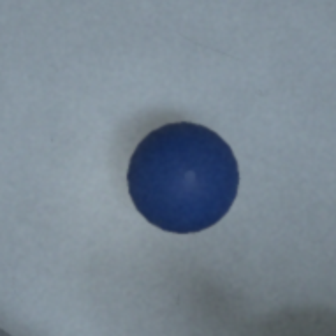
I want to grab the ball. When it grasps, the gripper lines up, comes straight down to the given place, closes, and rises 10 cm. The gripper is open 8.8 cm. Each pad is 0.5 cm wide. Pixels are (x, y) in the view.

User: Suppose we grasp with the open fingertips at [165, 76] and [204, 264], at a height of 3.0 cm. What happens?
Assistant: It's held firmly, and lifts cleanly.
